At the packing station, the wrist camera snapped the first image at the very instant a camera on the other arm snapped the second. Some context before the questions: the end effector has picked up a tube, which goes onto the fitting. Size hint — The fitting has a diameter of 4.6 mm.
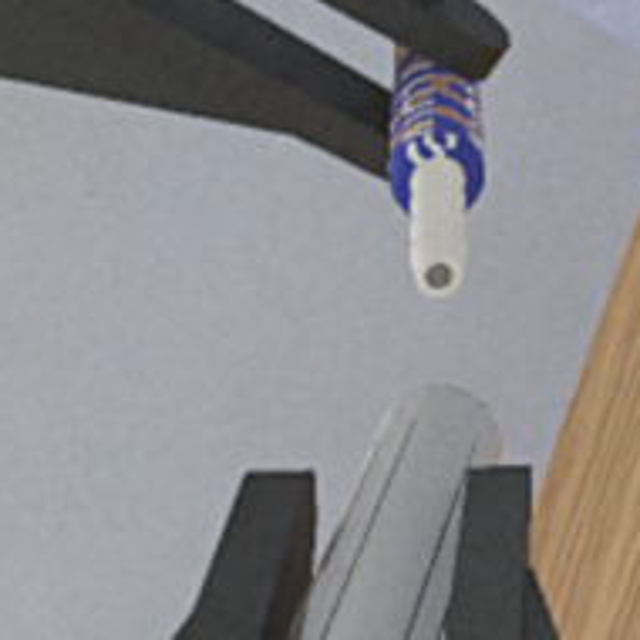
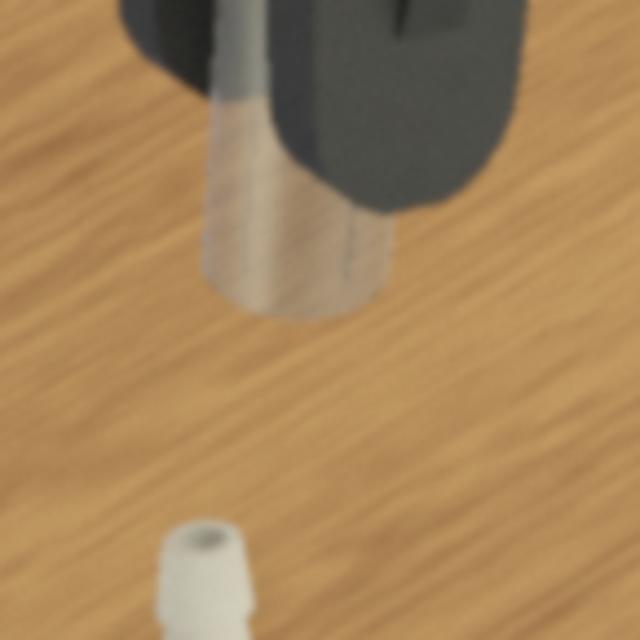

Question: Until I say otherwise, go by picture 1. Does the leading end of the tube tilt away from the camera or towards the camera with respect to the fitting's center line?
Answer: away
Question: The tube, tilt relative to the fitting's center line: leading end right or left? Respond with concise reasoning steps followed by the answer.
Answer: Leading end at x=442, y=438
10 mm back along its center line: x=405, y=533
If it were straight, that would be at x=443, y=537
The difference has a component of 38.3 px left
At about 15.54 px/mm, that's 38.3 / 15.54 = 2.5 mm
Its tail end leans asin(2.5 / 10) = 14° that way, so its leading end points right
Answer: right
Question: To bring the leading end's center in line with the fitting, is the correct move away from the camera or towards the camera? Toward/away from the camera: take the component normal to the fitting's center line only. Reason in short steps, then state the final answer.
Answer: Picture 1: leading end at x=442, y=438, fitting at x=439, y=276
Picture 2: leading end at x=295, y=270, fitting at x=202, y=538
Let g be the gap along the axis, d the offset away from picture 1's camera, and s the offset to the right in picture 1
s ≈ 0.0 mm
In picture 1 it looks 10.9 mm out along the axis: 0.52 g + 0.85 d = 10.9
In picture 2 it looks 11.9 mm out along the axis: 0.89 g + 0.21 d + 0.4 s = 11.9
Solving: g = 12.1 mm, d = 5.4 mm
Answer: towards
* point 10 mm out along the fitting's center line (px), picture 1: x=440, y=353
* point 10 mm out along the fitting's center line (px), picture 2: x=195, y=339
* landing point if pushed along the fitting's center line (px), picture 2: x=301, y=506
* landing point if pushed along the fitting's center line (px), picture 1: x=440, y=338
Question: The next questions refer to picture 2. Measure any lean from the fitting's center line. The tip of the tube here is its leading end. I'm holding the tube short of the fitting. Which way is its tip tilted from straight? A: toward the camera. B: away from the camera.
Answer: B
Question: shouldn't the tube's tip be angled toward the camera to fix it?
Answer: yes
